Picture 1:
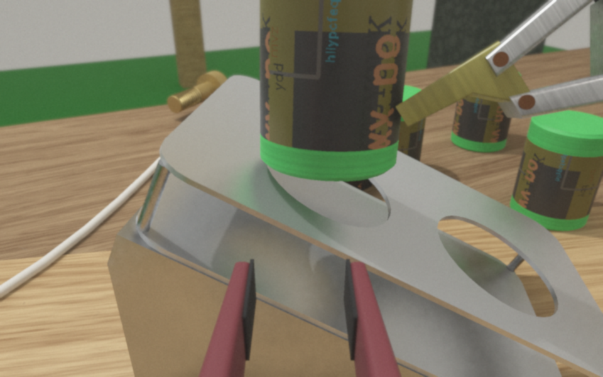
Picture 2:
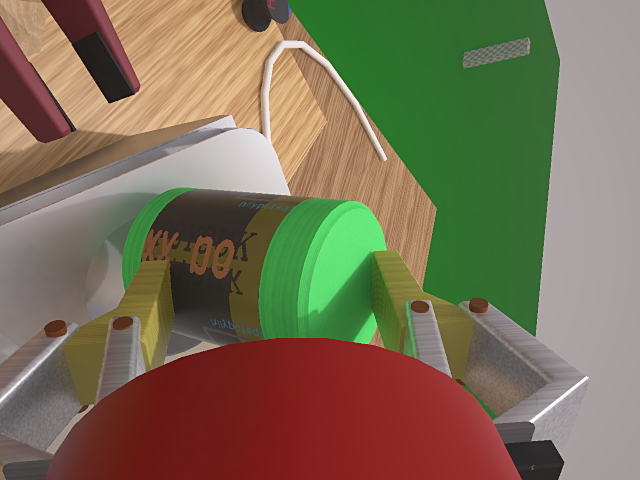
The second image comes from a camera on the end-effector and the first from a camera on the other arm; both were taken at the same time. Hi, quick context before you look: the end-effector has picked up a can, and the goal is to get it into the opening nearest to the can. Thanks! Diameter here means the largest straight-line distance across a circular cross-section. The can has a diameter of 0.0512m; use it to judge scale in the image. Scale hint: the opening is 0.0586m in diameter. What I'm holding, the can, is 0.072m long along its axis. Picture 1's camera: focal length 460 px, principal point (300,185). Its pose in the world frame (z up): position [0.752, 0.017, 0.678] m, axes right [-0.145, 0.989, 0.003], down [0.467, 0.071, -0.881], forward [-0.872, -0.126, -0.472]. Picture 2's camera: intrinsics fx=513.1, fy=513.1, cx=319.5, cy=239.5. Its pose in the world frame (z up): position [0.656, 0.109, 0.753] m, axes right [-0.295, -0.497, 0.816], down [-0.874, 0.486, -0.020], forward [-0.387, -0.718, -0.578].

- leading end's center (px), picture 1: (327,160)
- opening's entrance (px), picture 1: (329,178)
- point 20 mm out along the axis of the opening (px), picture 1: (352,139)
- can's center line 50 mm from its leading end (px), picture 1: (334,21)
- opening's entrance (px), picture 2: (167,285)
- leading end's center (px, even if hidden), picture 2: (178,257)
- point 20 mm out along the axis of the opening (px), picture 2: (183,300)
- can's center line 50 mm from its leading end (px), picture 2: (291,278)
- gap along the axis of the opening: 12.6 mm
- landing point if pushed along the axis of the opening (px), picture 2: (168,250)
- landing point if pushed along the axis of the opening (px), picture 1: (313,186)
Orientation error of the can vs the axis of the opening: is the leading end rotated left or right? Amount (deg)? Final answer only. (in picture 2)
left, 26°
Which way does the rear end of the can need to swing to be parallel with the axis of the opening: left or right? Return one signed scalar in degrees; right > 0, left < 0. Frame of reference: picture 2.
-26
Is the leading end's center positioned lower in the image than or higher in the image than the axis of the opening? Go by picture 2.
higher
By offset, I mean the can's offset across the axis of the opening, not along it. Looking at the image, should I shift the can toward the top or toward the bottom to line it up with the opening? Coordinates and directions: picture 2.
Shift it toward the bottom of the image.
